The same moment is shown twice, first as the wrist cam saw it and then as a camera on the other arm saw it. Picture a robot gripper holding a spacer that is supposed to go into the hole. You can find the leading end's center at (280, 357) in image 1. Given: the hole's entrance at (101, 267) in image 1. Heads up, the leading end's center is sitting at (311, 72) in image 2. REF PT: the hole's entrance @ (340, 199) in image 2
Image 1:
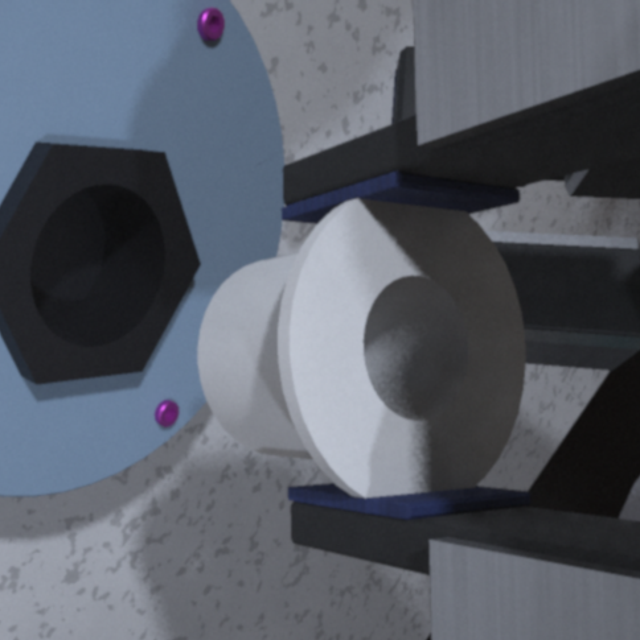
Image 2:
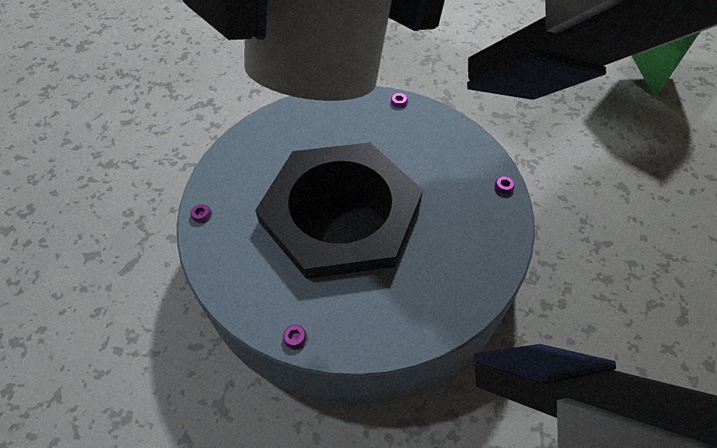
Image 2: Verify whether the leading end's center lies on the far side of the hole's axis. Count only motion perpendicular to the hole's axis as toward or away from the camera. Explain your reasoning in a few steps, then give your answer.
Image 2: leading end at (311, 72), hole at (340, 199)
Image 1: leading end at (280, 357), hole at (101, 267)
Let g be the gap along the axis, d the offset away from image 2's camera, and s the offset to the right in image 2
s ≈ -4.6 mm
In image 2 it looks 28.1 mm out along the axis: 0.61 g + 0.79 d + 0.02 s = 28.1
In image 1 it looks 28.8 mm out along the axis: 0.6 g - 0.76 d + 0.24 s = 28.8
Solving: g = 48.0 mm, d = -1.4 mm
Answer: no

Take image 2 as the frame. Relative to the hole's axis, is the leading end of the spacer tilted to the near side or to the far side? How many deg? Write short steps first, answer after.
If it were straight, the spacer would be seen about 52° from end-on
It's seen about 69° from end-on
Its back end leans 69 - 52 = 17° to the far side, so its leading end points to the near side
Answer: 17 degrees to the near side

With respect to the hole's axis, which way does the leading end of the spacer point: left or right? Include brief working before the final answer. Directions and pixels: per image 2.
Leading end at (311, 72)
10 mm back along its center line: (316, 25)
If it were straight, that would be at (307, 31)
The difference has a component of 9.3 px right
At about 4.91 px/mm, that's 9.3 / 4.91 = 1.9 mm
Its back end leans asin(1.9 / 10) = 11° that way, so its leading end points left
Answer: left
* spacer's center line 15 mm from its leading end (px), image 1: (354, 352)
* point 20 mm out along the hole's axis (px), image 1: (168, 288)
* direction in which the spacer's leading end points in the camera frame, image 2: [-0.16, 0.78, 0.60]
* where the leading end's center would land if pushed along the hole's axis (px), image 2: (325, 204)
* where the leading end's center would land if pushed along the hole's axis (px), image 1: (93, 291)

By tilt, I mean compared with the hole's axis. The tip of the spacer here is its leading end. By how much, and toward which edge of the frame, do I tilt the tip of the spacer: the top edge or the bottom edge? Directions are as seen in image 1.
15° toward the top edge

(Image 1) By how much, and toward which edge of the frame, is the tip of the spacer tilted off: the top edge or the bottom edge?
15° toward the bottom edge
